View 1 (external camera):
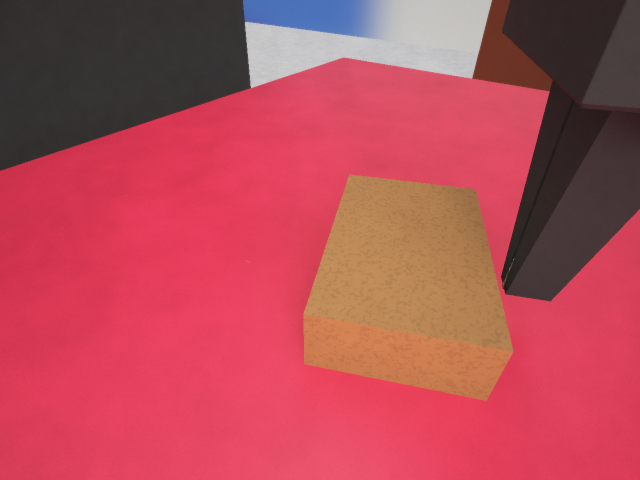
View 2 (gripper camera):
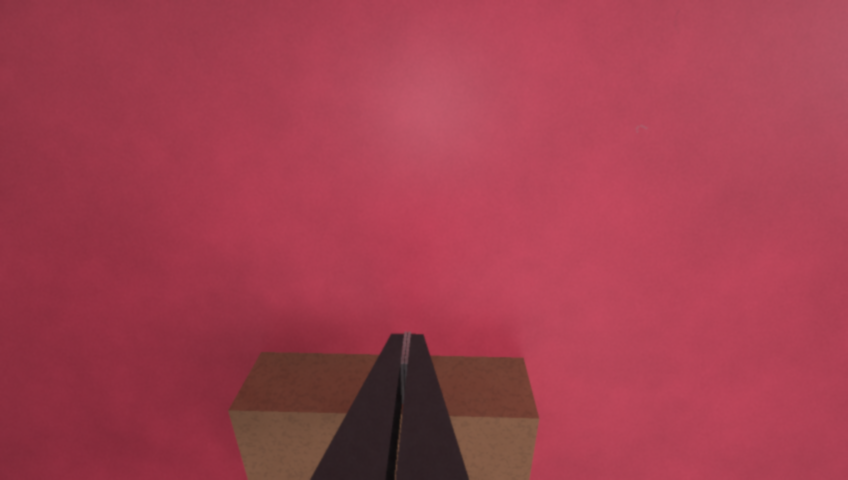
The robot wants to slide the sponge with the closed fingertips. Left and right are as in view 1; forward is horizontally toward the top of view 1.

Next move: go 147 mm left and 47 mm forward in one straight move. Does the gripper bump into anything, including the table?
Yes
